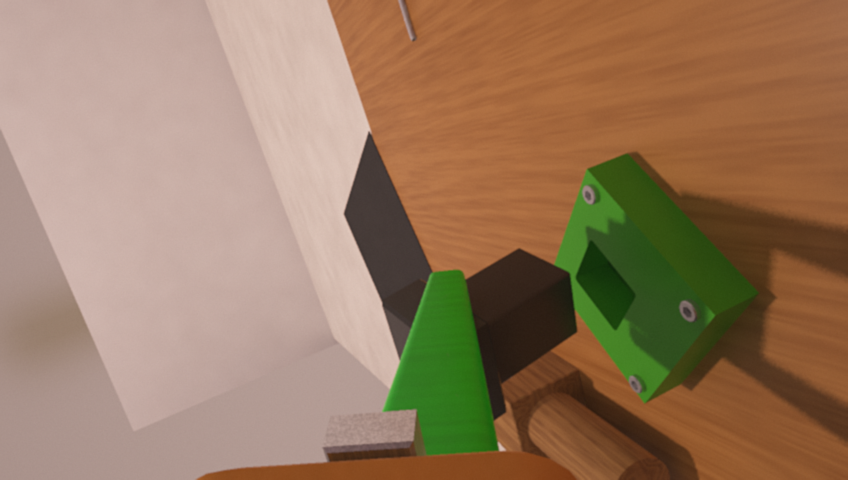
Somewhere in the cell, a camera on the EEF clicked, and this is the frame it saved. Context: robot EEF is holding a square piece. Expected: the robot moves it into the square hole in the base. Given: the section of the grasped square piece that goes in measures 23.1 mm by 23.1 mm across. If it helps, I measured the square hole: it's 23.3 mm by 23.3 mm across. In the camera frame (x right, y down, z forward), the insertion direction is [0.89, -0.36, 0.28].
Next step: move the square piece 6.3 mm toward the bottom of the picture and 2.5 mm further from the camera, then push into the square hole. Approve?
No. Tilt the square piece's tail end 7° toward the top of the picture and 5° further from the camera, pivoting on its leading end. Turn it 28° clockwise, as seen from its tail end. Then make that move, and slide it straight in.

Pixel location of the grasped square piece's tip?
[548, 288]

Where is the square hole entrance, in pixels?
[603, 286]

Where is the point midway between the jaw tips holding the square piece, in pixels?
[457, 331]

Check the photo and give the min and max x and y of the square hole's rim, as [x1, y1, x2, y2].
[574, 238, 636, 332]

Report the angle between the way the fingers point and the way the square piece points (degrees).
53°

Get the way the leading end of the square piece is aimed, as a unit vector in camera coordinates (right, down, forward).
[0.81, -0.44, 0.38]

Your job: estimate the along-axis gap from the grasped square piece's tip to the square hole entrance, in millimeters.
18.7 mm

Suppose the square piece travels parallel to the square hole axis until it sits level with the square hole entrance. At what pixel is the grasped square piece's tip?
[598, 266]

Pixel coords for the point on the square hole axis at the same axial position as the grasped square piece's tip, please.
[554, 308]

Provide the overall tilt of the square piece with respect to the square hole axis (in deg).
9°
